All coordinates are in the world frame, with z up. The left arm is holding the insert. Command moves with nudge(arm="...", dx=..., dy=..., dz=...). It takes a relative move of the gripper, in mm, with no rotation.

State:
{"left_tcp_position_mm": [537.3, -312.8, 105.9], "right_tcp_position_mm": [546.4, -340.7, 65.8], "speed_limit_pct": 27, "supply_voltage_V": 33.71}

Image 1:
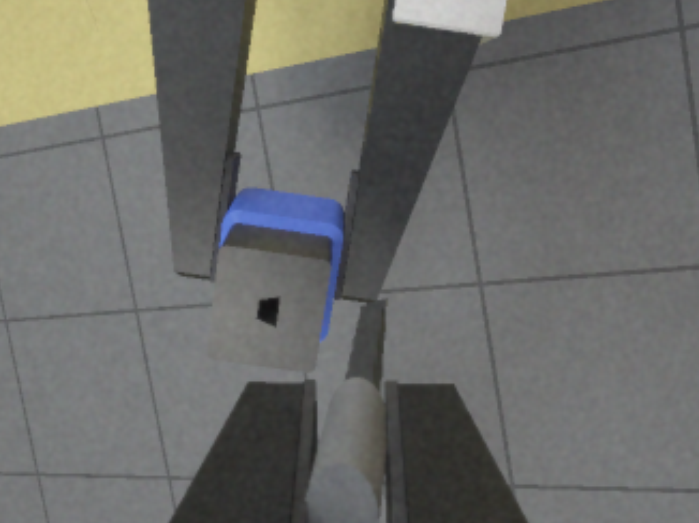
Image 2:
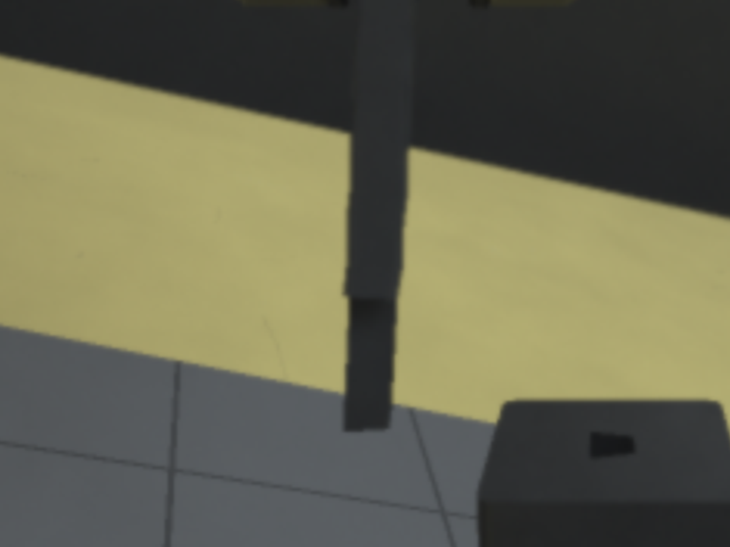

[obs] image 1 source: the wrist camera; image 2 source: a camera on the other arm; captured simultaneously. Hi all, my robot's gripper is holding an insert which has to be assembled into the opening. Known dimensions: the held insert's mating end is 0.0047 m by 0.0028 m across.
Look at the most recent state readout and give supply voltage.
33.71 V
